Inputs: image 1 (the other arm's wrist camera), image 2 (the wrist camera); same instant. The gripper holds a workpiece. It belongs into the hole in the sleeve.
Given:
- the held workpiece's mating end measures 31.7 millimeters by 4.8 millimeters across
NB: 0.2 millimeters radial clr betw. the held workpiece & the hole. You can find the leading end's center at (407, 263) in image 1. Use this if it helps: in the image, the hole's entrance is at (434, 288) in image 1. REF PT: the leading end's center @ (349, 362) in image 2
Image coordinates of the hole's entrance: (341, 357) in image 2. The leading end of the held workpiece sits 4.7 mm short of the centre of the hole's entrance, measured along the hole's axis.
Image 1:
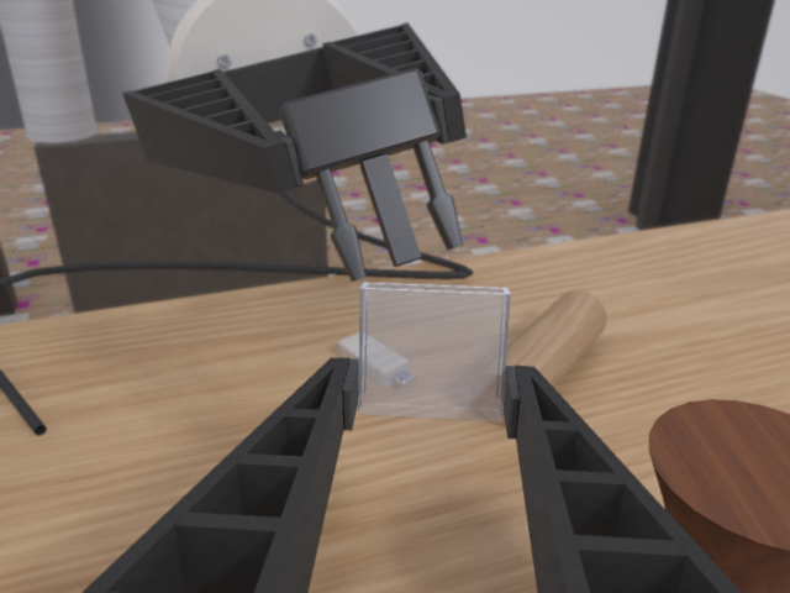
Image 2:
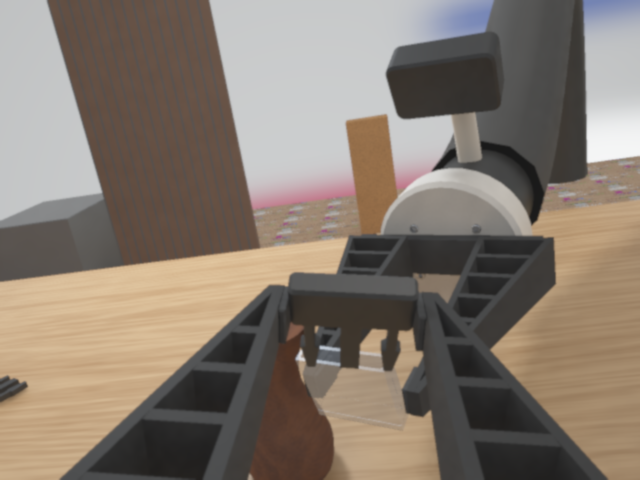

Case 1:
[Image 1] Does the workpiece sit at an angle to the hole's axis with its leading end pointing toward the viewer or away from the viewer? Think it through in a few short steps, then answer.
If it were straight, the workpiece would be seen about 81° from end-on
It's seen about 91° from end-on
Its rear end leans 91 - 81 = 10° away from the viewer, so its leading end points toward the viewer
Answer: toward

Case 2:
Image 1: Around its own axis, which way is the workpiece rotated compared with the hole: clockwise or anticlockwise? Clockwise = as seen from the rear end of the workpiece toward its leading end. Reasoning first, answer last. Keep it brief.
Across its leading end, its midline runs from (352, 281) to (460, 245)
Matched to the hole, that would run from (352, 281) to (463, 244)
So it's rolled about 18° anticlockwise
Answer: anticlockwise

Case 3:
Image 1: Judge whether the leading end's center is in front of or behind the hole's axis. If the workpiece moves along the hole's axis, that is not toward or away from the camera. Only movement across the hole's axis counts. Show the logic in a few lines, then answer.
Image 1: leading end at (407, 263), hole at (434, 288)
Image 2: leading end at (349, 362), hole at (341, 357)
Let g be the gap along the axis, d the offset away from image 1's camera, and s the offset to the right in image 1
s ≈ -6.7 mm
In image 1 it looks 5.8 mm out along the axis: 0.98 g + 0.19 d = 5.8
In image 2 it looks -2.5 mm out along the axis: 0.73 g - 0.55 d + 0.41 s = -2.5
Solving: g = 4.8 mm, d = 5.9 mm
Answer: behind

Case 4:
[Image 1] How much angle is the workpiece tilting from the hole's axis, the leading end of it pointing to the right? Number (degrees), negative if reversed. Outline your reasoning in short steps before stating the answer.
Leading end at (407, 263)
30 mm back along its center line: (368, 145)
If it were straight, that would be at (411, 136)
The difference has a component of 44.0 px to the left
At about 4.21 px/mm, that's 44.0 / 4.21 = 10.5 mm
Its rear end leans asin(10.5 / 30) = 20° that way, so its leading end points to the right
Answer: +20
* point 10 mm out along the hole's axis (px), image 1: (436, 245)
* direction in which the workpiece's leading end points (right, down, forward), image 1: [0.32, 0.95, 0.03]
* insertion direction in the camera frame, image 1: [-0.03, 0.98, 0.21]
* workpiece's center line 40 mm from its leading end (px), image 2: (352, 292)
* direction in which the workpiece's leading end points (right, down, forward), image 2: [0.02, 0.65, 0.76]
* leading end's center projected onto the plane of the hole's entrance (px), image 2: (353, 372)
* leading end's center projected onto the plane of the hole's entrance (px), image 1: (407, 282)
